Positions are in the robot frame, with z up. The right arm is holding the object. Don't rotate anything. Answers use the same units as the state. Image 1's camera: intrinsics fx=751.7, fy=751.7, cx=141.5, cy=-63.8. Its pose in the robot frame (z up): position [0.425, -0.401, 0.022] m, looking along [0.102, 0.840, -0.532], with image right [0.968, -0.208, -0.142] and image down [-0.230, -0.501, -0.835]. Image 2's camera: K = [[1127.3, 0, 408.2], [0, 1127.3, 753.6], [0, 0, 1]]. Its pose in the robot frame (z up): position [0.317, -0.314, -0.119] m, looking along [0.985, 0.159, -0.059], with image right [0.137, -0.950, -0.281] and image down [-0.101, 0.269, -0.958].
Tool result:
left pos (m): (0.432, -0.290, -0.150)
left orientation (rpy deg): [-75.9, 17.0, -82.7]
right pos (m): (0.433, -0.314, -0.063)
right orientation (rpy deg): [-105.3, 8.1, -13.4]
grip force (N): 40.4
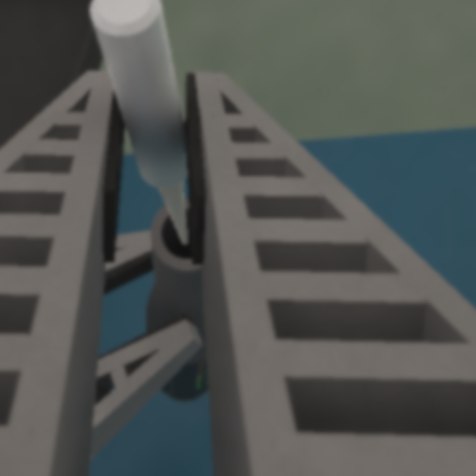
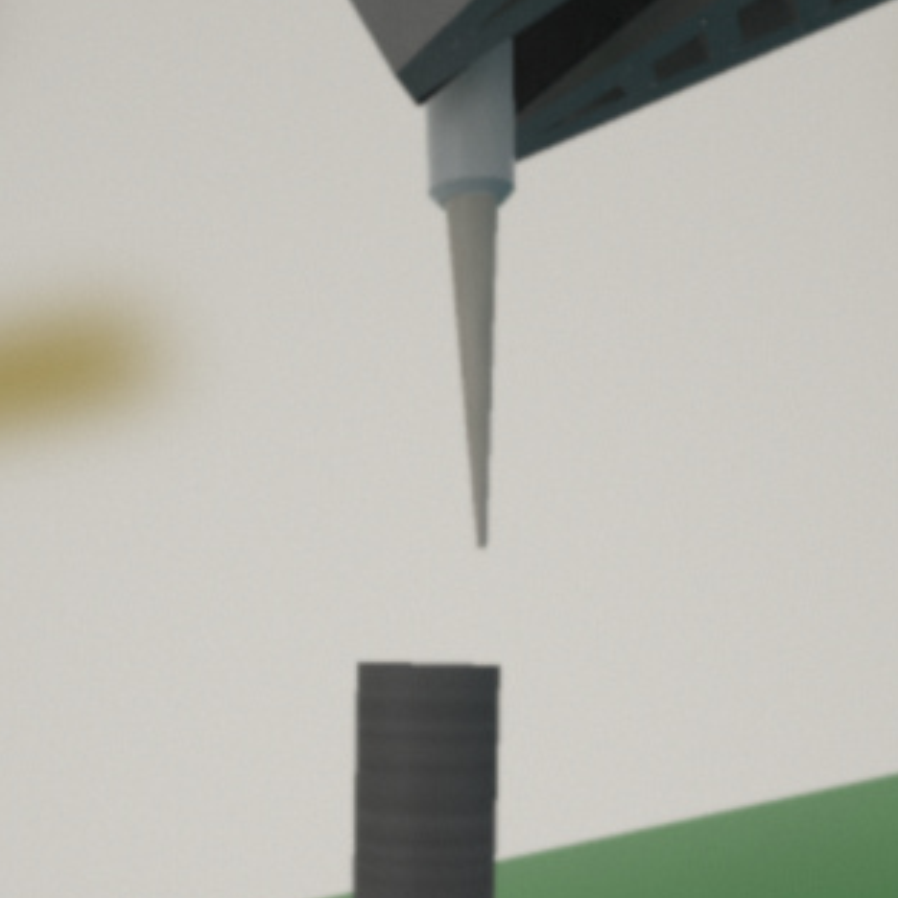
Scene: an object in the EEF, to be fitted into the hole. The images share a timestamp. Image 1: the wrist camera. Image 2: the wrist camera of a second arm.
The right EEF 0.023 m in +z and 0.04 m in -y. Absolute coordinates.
(0.433, -0.354, -0.040)
